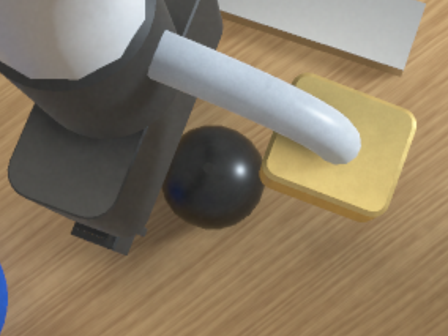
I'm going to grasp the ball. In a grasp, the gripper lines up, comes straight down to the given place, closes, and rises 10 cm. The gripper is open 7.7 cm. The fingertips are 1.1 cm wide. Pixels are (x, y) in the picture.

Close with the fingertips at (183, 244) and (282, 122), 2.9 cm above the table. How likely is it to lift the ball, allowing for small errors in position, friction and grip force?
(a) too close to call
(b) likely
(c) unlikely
b
